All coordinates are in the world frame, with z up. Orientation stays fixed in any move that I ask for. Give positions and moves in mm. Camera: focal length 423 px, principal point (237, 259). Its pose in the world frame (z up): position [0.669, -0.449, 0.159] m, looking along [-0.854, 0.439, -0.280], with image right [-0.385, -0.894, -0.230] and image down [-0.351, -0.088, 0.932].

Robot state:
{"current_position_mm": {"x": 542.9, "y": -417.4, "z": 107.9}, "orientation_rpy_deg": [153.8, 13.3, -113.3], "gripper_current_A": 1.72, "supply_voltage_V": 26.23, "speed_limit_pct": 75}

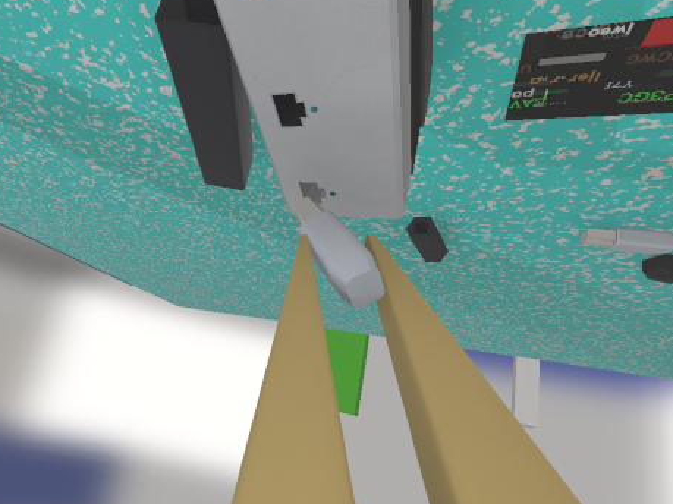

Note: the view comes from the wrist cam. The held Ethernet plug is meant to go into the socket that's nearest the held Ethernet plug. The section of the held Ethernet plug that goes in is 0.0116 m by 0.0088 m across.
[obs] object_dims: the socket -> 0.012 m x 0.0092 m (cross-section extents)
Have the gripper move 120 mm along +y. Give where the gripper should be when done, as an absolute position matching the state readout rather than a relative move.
{"x": 542.9, "y": -297.4, "z": 107.9}
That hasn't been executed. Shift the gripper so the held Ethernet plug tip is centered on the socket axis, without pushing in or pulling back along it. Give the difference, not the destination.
{"x": -1.4, "y": 0.5, "z": 0.3}
